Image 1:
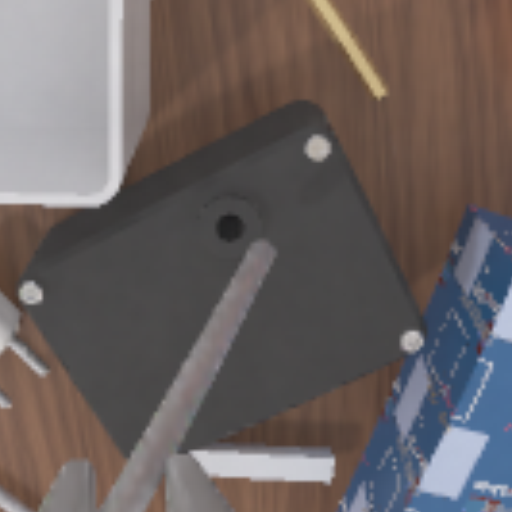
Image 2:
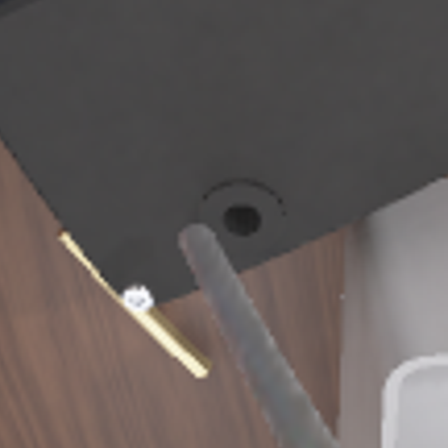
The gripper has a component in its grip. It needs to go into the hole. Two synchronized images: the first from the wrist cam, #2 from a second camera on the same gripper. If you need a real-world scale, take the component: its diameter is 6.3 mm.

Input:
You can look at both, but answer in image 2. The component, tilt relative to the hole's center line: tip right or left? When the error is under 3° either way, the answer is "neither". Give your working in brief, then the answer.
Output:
Tip at (196, 238)
50 mm back along its center line: (276, 389)
If it were straight, that would be at (181, 422)
The difference has a component of 93.5 px right
At about 7.57 px/mm, that's 93.5 / 7.57 = 12.4 mm
Its rear end leans asin(12.4 / 50) = 14° that way, so its tip points left
Answer: Left

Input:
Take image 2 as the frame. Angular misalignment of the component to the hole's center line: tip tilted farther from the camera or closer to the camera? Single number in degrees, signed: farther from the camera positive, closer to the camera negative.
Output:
7
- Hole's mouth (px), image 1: (229, 228)
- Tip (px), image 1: (262, 251)
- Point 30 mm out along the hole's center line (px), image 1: (229, 272)
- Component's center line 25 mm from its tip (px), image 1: (236, 301)
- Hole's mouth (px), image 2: (242, 220)
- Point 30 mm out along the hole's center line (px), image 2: (241, 310)
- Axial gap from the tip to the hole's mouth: 10.7 mm
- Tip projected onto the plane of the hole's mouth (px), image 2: (199, 210)
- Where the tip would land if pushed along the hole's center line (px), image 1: (261, 237)
